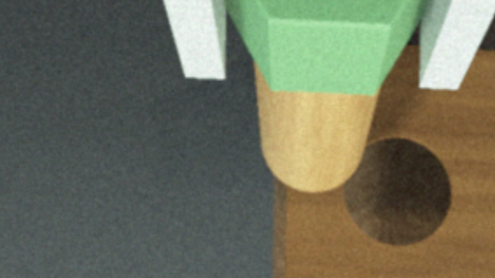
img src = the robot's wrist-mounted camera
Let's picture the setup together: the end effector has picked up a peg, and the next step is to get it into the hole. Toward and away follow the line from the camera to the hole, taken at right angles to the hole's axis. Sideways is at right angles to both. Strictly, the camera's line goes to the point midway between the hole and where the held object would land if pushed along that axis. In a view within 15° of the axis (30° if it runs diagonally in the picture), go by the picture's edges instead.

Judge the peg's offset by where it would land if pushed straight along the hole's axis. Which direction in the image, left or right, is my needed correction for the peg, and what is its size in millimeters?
Right, 24.1 mm
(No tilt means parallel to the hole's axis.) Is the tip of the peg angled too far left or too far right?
Too far right
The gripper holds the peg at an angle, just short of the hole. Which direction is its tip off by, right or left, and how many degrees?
Right, 3 degrees
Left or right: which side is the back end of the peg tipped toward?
Left
